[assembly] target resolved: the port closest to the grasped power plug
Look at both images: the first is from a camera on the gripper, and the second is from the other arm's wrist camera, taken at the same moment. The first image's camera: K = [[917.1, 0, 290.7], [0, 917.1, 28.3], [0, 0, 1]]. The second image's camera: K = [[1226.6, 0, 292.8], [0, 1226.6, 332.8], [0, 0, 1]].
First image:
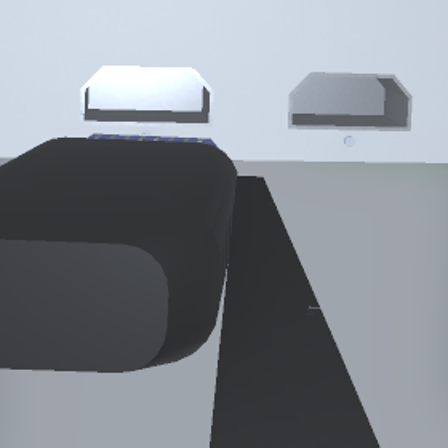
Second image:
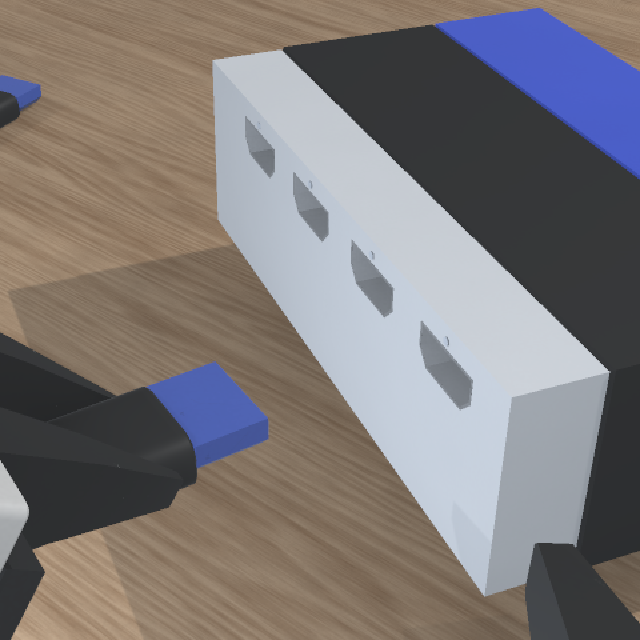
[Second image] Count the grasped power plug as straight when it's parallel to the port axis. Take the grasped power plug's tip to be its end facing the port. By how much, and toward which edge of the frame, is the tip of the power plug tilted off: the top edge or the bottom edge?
7° toward the top edge

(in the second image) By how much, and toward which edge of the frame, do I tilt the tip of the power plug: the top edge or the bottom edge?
7° toward the bottom edge

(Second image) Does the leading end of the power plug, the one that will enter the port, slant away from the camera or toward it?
away

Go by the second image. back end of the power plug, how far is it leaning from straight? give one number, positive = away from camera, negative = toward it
-6°

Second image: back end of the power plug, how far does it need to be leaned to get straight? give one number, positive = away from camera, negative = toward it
+6°

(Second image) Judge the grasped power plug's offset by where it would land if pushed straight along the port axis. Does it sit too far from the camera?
No.

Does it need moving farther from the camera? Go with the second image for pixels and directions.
Yes.

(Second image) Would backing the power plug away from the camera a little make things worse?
No

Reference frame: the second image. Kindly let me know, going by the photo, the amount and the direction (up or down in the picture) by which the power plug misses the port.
Up, 2.7 mm
